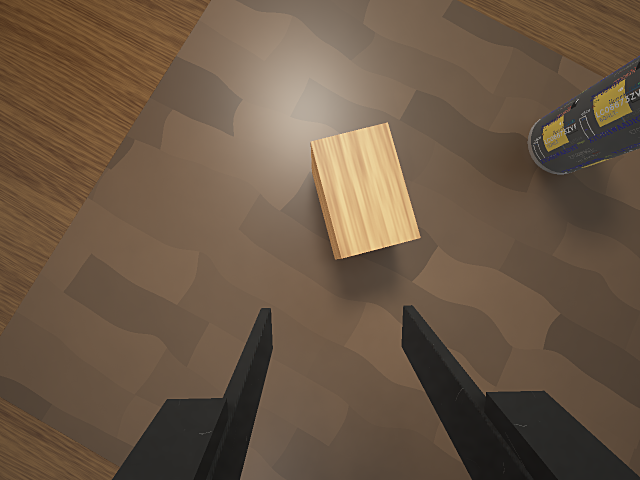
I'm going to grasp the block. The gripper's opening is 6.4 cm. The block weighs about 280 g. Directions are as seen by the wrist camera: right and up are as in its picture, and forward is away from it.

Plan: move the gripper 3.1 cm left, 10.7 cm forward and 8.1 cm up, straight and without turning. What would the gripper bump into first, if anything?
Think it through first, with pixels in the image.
Path of the gripper's tip: [337, 327] to [293, 195]
Height above the table: 15.8 cm to 5.7 cm
After 10.5 cm, a finger hits the block at [343, 229].
Answer: The block

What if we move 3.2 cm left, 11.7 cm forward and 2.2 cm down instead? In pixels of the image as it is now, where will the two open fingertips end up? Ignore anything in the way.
[256, 314] and [329, 313]

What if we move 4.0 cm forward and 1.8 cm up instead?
[282, 280] and [384, 278]
